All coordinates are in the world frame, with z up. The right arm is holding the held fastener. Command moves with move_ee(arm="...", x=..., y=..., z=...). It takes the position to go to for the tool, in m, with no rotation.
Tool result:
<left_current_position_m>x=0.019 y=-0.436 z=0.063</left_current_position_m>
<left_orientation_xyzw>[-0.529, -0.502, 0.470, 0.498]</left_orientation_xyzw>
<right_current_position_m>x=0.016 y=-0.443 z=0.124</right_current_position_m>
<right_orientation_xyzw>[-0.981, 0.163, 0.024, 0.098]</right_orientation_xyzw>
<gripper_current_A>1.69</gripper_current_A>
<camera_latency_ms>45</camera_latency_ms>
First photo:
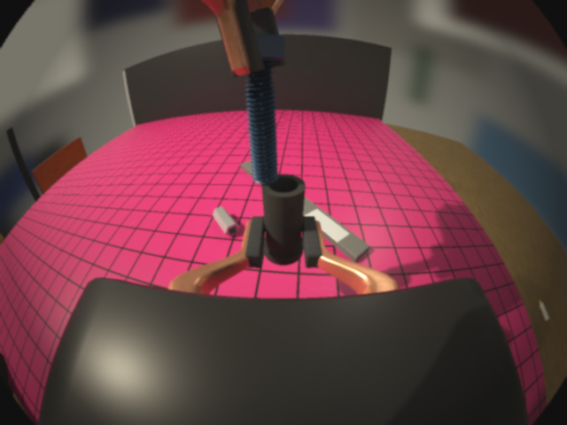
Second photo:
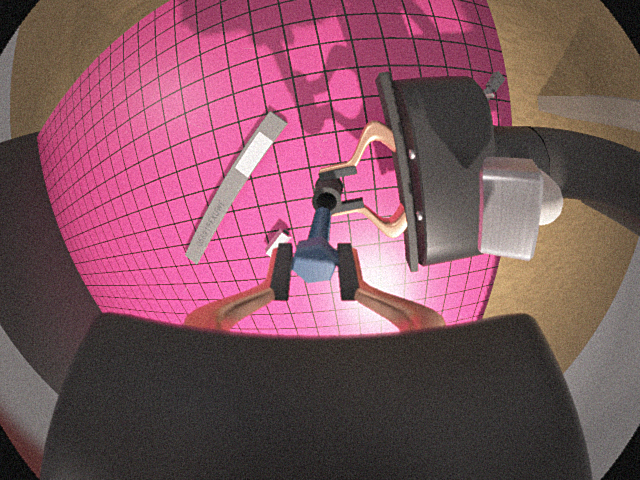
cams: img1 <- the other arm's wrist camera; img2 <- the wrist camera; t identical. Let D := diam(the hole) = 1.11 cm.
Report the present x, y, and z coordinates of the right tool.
x=0.016 y=-0.443 z=0.124

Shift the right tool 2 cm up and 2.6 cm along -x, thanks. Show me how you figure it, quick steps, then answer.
Now at x=0.016 y=-0.443 z=0.124
Move by x=-0.026 y=0.000 z=0.020
x: 0.016 - 0.026 = -0.010
y: -0.443 + 0.000 = -0.443
z: 0.124 + 0.020 = 0.144
Final answer: move_ee(arm="right", x=-0.010, y=-0.443, z=0.144)

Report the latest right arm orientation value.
[-0.981, 0.163, 0.024, 0.098]
